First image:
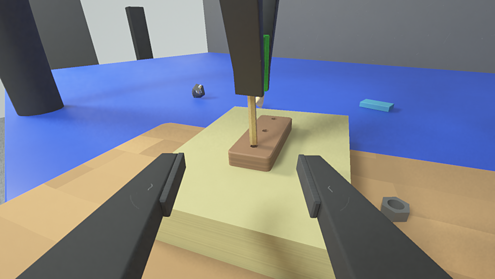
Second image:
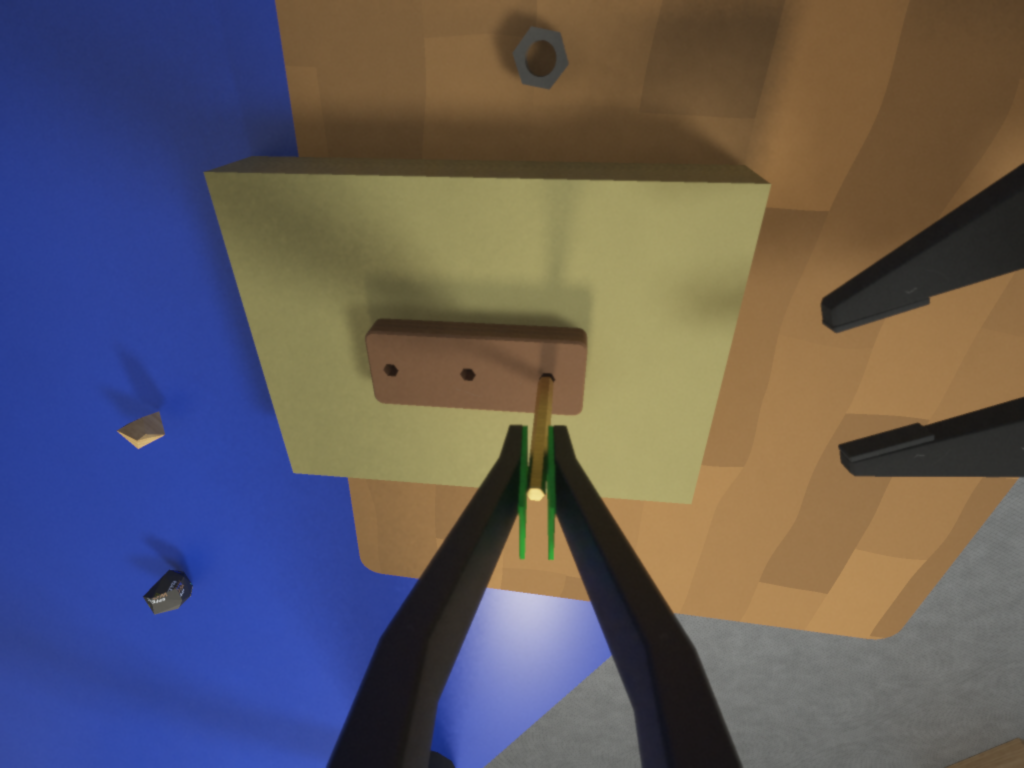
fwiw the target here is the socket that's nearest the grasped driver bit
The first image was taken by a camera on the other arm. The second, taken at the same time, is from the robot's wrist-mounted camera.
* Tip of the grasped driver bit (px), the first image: (253, 143)
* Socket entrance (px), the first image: (254, 146)
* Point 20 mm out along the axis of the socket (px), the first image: (253, 120)
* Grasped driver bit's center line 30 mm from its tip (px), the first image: (251, 104)
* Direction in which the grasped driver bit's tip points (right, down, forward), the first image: [0.05, 0.90, 0.43]
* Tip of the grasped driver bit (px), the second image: (545, 382)
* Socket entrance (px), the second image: (547, 379)
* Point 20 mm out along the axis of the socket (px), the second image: (543, 410)
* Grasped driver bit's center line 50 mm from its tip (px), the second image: (537, 477)
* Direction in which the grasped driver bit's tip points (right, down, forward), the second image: [0.10, -0.55, 0.83]
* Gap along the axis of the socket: 1.5 mm
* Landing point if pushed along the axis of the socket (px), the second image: (546, 380)
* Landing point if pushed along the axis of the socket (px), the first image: (253, 145)
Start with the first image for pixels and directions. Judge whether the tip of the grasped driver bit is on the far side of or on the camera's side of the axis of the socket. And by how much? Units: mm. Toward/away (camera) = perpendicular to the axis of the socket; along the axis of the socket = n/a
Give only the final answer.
Far side, 0.5 mm
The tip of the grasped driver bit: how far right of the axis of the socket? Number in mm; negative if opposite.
-0.2
